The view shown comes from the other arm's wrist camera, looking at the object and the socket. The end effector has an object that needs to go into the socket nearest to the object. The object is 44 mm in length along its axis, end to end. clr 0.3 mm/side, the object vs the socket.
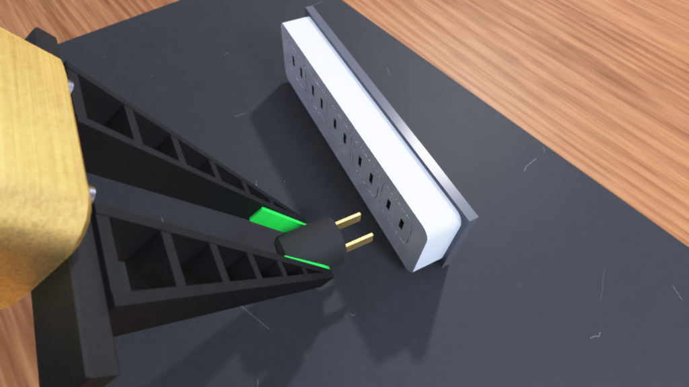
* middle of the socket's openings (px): (394, 214)
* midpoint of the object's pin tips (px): (366, 226)
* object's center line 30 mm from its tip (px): (310, 250)
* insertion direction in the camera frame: [0.89, -0.36, 0.28]
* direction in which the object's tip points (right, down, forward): [0.89, -0.35, 0.28]
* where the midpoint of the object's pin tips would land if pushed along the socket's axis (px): (394, 214)
